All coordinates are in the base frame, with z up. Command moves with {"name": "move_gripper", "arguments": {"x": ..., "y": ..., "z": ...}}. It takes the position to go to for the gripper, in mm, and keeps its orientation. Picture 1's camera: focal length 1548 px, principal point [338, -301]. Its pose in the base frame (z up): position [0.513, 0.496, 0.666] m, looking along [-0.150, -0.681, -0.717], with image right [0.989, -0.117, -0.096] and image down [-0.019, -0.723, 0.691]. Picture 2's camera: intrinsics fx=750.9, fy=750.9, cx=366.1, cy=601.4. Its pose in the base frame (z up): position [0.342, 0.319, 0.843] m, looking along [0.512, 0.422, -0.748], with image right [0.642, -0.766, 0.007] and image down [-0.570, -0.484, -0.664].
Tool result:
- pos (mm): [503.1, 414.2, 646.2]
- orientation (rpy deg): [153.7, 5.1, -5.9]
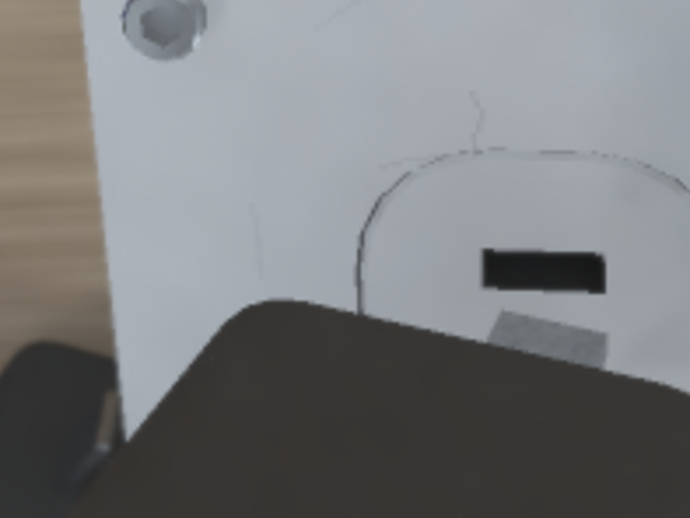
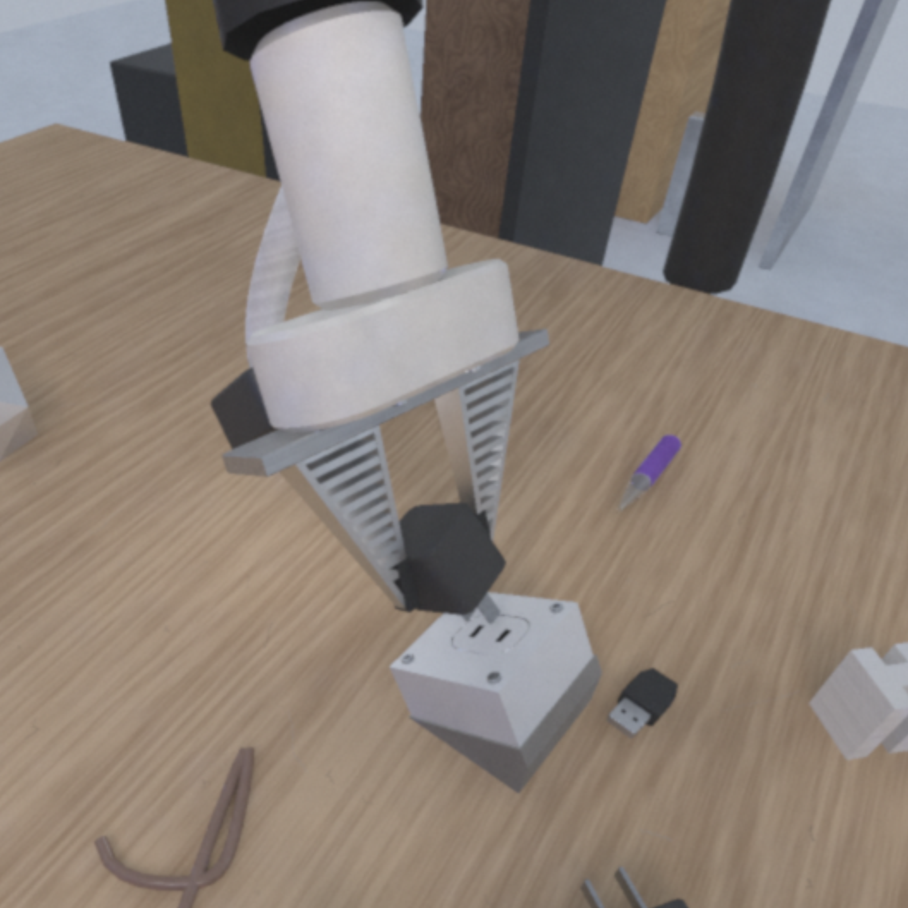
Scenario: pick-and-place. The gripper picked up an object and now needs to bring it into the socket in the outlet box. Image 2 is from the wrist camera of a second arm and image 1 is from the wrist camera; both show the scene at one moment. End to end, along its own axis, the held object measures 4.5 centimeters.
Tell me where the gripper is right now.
[503.1, 414.2, 646.2]

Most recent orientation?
[153.7, 5.1, -5.9]
